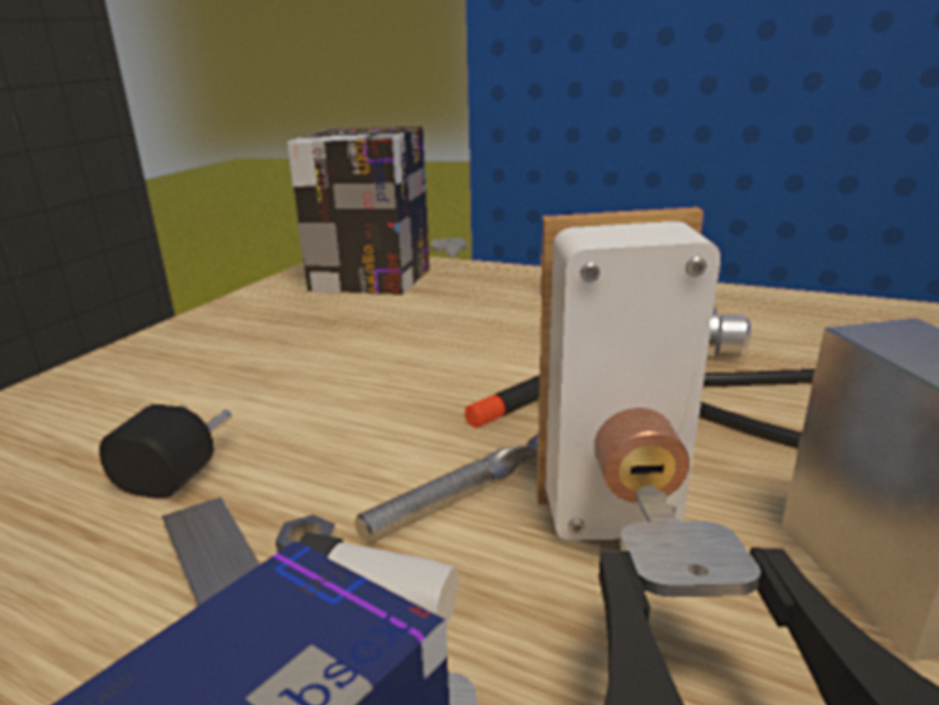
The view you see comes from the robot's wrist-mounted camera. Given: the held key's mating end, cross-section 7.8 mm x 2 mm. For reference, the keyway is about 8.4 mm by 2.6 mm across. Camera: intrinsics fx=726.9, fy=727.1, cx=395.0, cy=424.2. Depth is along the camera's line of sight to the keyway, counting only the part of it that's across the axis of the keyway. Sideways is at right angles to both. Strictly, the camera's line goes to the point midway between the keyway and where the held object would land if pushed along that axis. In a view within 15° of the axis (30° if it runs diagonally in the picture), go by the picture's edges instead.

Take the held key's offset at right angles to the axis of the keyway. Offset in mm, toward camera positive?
-3.6 mm
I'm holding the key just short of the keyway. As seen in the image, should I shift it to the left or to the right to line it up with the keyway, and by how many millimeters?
To the right, 1.8 mm
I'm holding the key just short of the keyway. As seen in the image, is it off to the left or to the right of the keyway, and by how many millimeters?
To the left, 1.8 mm
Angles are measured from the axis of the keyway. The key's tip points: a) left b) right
a
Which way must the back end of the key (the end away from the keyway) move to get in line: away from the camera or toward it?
Away from the camera
